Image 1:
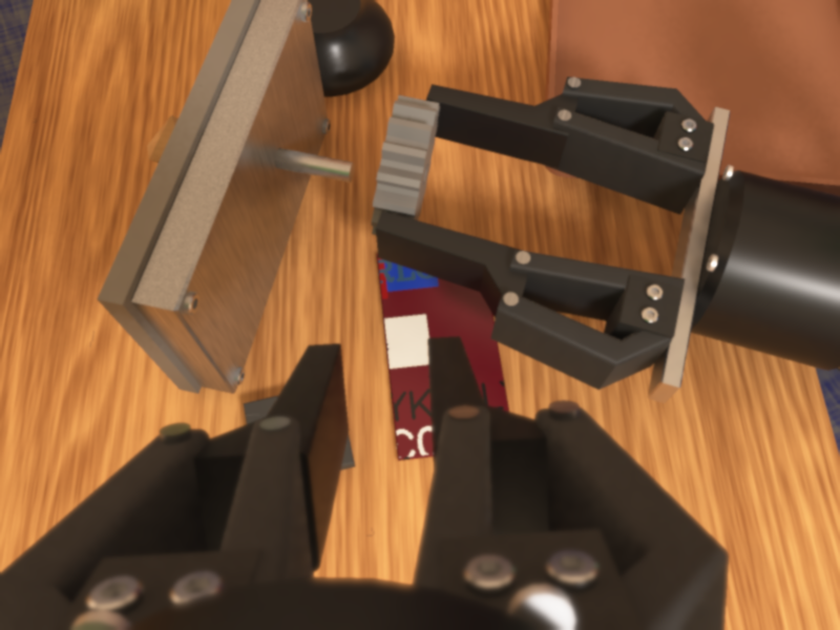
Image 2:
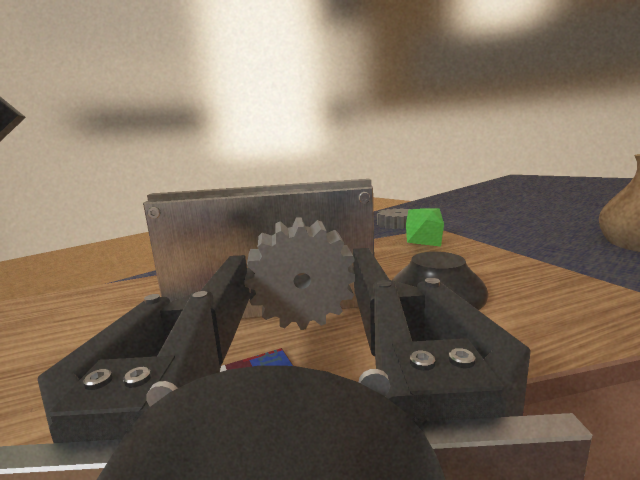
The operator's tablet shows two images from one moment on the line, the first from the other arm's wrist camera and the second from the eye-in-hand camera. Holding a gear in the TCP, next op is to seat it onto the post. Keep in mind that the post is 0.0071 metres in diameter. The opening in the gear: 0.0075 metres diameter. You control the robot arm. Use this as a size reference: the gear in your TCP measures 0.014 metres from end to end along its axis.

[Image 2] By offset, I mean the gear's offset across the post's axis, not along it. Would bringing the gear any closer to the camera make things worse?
Yes
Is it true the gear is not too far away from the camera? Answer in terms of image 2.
Yes
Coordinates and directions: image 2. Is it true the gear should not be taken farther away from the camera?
No
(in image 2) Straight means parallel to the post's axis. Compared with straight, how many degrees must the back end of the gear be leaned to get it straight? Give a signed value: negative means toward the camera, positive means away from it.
-4°
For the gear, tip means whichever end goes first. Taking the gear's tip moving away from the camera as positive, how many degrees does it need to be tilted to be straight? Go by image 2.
4°
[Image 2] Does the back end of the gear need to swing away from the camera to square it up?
No
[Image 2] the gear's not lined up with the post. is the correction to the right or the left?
to the left
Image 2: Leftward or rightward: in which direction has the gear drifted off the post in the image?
Rightward
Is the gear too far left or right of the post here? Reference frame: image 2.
right
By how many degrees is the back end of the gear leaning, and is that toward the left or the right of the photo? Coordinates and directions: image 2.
2°, toward the right.
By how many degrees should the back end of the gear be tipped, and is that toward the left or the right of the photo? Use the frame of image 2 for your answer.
2°, toward the left.
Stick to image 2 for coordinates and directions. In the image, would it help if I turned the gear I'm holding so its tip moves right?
Yes
